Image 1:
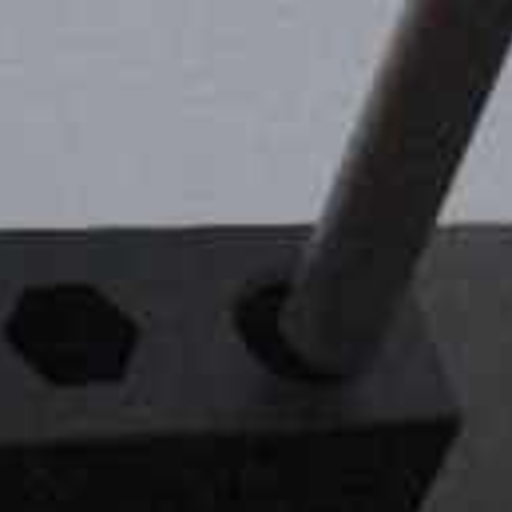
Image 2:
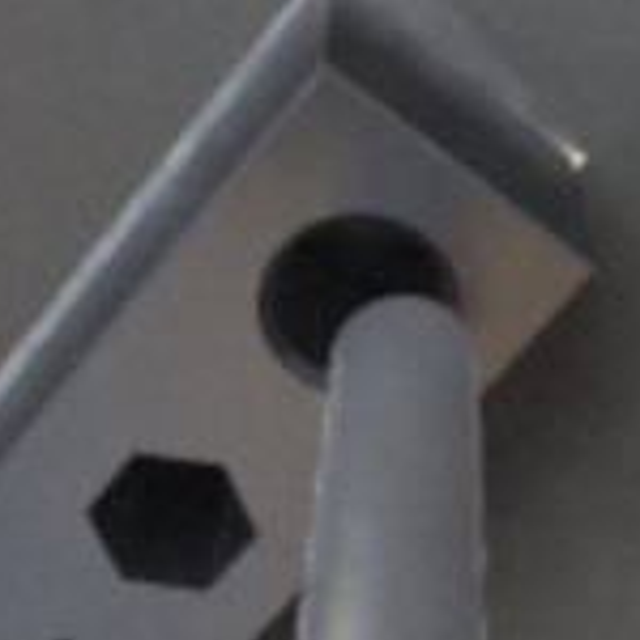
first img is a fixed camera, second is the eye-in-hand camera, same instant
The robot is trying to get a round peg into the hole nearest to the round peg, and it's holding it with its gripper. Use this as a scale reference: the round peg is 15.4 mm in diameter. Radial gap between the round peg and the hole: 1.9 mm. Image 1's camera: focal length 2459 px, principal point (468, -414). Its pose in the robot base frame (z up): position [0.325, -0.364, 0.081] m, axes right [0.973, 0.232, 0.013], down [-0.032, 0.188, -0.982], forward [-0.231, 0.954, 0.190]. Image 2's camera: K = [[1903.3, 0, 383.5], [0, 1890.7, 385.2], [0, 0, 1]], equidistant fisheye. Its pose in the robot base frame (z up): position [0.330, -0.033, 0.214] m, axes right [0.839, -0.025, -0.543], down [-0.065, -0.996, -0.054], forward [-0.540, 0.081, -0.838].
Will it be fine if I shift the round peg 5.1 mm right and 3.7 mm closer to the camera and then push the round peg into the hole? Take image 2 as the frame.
Not yet. That move goes the wrong way. Shift the round peg 5.1 mm left and 3.7 mm closer to the camera. Then slide it straight in.

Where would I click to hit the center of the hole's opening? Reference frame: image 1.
(306, 324)

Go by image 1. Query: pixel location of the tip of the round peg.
(332, 329)

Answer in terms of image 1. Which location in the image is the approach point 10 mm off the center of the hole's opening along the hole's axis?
(326, 277)

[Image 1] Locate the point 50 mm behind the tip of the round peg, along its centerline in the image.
(440, 66)

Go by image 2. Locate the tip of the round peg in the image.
(405, 362)

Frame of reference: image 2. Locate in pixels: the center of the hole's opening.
(359, 307)

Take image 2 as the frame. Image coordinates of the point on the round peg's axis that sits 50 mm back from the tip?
(392, 615)

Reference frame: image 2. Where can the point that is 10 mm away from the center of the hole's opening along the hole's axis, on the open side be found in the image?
(357, 347)

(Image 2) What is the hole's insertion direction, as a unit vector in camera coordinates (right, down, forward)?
[0.01, -0.45, 0.89]

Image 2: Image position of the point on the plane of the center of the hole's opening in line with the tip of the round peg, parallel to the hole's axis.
(404, 338)

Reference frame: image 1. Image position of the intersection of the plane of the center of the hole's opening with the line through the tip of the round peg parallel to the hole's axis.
(319, 358)

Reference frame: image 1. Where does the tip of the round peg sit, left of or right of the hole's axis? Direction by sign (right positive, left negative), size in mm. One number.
+3.7

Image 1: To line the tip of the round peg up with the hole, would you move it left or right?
Left
